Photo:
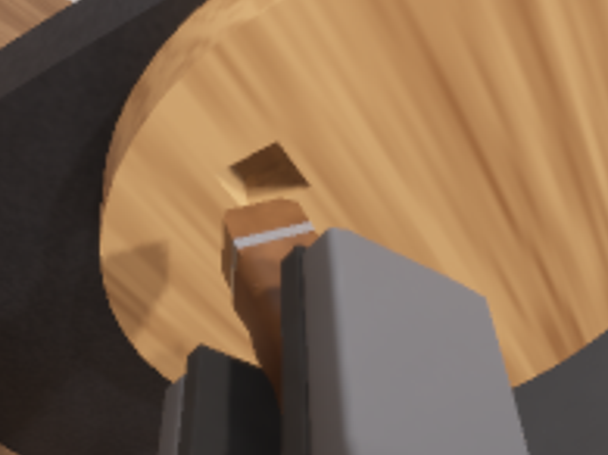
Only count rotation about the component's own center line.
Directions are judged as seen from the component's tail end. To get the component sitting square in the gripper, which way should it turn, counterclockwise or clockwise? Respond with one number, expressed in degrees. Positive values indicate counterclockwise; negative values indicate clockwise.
-29

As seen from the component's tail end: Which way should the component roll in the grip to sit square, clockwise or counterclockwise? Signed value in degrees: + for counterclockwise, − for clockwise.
-29

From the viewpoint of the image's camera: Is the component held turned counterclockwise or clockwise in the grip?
Counterclockwise

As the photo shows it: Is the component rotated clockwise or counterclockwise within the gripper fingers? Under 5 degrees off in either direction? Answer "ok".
Counterclockwise
